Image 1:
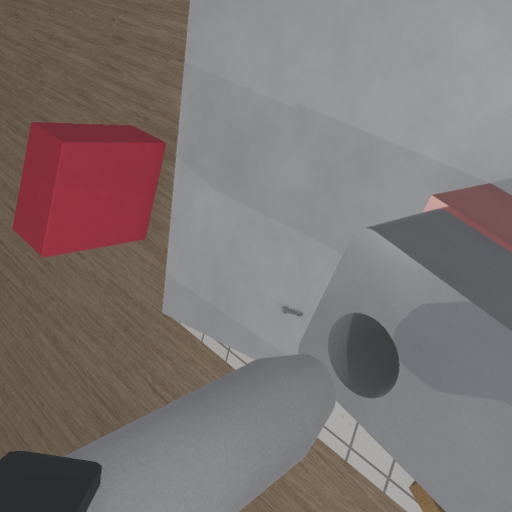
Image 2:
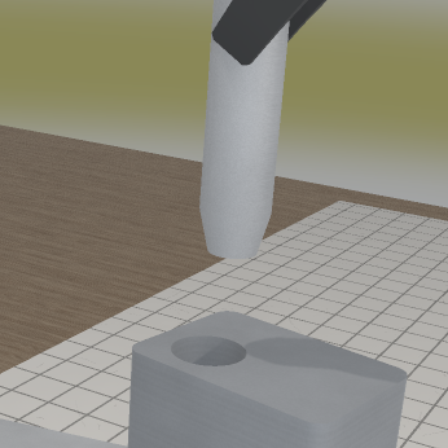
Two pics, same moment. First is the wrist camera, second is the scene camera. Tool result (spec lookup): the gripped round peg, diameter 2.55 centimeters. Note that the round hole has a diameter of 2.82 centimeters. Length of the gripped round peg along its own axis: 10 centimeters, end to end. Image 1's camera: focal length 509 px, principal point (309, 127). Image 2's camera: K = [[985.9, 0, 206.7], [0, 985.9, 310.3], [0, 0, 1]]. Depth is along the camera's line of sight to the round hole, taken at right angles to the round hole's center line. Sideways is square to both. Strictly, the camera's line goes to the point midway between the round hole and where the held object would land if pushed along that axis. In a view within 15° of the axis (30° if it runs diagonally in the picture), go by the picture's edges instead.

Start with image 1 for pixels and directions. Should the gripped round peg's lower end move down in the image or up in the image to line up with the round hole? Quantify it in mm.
0.5 mm down
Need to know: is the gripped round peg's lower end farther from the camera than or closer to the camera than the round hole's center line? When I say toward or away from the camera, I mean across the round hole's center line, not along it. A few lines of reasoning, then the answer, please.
Image 1: tip at (309, 387), round hole at (361, 354)
Image 2: tip at (232, 251), round hole at (208, 350)
Let g be the gap along the axis, d the offset away from image 1's camera, and s the offset downward in image 1
s ≈ -0.5 mm
In image 1 it looks 17.0 mm out along the axis: 0.6 g + 0.8 d = 17.0
In image 2 it looks 36.0 mm out along the axis: 0.92 g - 0.2 d - 0.34 s = 36.0
Solving: g = 37.5 mm, d = -6.8 mm
Final answer: Closer
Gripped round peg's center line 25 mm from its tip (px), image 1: (247, 427)
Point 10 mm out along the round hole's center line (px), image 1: (346, 365)
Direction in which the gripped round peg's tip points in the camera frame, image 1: [0.59, 0.03, 0.81]
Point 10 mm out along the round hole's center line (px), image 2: (210, 325)
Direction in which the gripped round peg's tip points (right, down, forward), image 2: [-0.07, 0.93, 0.35]
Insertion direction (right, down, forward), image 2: [-0.07, 0.93, 0.35]
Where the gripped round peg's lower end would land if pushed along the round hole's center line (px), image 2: (224, 347)
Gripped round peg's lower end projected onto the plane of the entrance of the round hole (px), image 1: (375, 344)
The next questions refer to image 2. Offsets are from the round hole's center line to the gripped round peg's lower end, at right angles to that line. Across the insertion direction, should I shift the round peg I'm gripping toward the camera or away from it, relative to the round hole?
I should shift it toward the camera.
